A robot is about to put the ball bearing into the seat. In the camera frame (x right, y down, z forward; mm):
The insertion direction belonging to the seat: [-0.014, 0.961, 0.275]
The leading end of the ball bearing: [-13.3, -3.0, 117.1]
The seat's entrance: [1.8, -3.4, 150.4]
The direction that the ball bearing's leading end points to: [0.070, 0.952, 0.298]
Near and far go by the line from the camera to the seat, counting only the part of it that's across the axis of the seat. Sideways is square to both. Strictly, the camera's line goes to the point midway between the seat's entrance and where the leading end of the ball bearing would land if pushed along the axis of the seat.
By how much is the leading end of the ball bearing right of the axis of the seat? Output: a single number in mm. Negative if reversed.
-16.5
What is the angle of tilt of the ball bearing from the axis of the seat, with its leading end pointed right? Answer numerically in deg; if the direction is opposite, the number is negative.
4.9
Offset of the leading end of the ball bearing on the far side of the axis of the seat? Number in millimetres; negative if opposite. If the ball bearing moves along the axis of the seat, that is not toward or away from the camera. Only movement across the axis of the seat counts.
-31.5
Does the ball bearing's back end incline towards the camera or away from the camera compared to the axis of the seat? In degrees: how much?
1.2° towards
